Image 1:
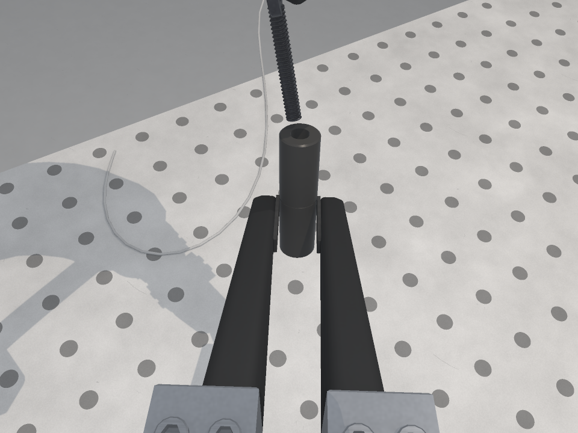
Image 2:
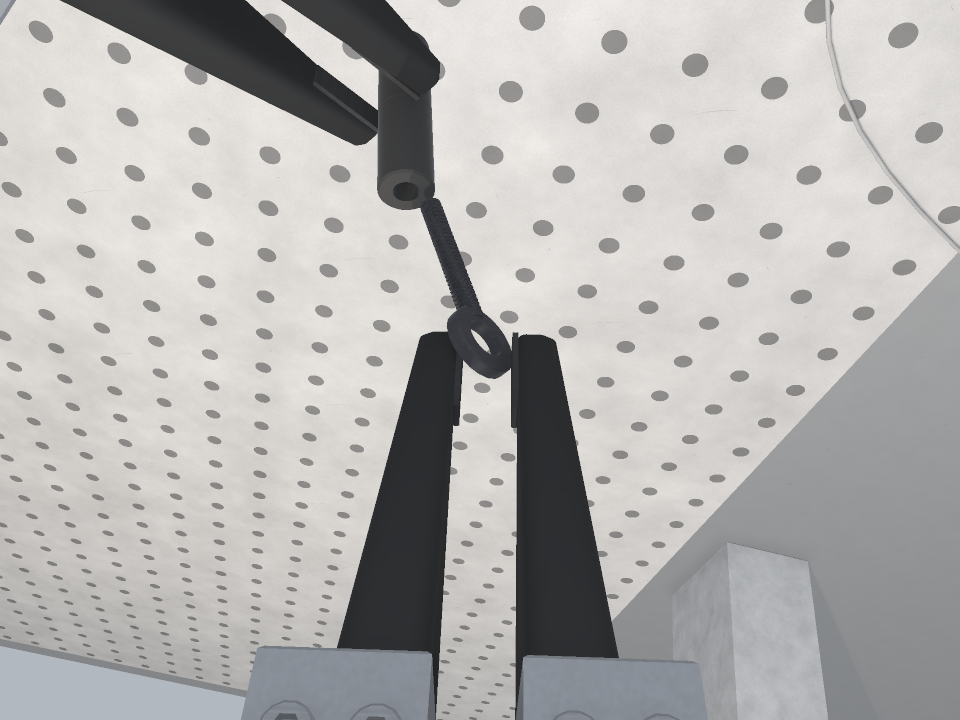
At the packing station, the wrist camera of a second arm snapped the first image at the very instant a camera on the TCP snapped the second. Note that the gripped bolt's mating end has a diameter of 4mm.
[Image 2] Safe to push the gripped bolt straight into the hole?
Not yet. Swing the gripped bolt's rear end 14° left, pivoting on its leading end. Move the gripped bolt 4 mm left and 2 mm towards the camera. Then guide it straight in.
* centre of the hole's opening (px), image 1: (300, 133)
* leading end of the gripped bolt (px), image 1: (294, 118)
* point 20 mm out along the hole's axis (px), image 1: (302, 55)
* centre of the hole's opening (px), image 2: (406, 191)
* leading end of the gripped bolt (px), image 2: (430, 205)
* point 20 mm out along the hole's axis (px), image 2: (407, 280)
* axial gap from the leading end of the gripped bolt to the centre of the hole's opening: 1 mm
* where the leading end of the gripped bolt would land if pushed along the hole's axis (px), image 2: (430, 198)
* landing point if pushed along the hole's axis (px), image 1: (293, 124)
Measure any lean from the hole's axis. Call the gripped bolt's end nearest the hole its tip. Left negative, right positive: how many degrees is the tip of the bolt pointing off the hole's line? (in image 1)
10°
